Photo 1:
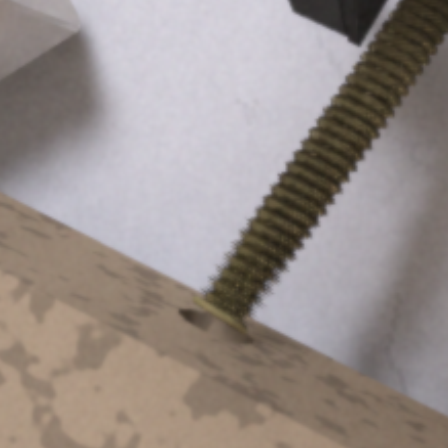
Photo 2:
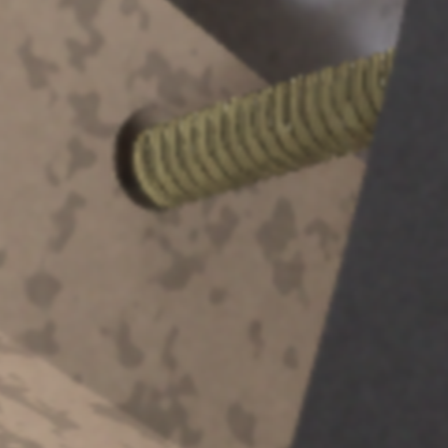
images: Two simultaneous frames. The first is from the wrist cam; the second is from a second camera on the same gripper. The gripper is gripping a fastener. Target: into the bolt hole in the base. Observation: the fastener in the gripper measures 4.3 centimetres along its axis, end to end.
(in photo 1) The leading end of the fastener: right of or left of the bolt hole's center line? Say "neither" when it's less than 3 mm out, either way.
neither
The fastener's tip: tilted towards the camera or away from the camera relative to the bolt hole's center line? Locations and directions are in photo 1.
Towards
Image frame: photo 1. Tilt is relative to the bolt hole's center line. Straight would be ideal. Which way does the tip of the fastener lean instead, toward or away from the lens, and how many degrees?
Toward the lens, 13°
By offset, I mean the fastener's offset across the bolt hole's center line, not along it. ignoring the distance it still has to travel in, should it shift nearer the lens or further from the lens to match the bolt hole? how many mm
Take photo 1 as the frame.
further from the lens, 0.7 mm
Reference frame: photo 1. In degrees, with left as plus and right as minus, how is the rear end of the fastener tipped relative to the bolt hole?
-10°
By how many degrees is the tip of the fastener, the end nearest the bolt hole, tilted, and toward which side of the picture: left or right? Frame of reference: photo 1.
10° to the left
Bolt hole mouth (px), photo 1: (216,326)
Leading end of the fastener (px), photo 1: (218,318)
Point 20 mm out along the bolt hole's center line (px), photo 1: (308,125)
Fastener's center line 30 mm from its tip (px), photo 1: (399,53)
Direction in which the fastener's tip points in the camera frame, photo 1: [-0.53, 0.83, -0.19]
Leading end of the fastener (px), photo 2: (161,167)
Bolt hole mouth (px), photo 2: (156,158)
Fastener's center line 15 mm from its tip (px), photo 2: (342,110)
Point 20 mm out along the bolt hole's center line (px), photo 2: (360,134)
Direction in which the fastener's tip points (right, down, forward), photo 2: [-0.87, 0.27, 0.41]
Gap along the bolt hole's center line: 0.0009 m
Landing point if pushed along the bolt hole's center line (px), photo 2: (152,168)
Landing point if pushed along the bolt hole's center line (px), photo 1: (213,327)
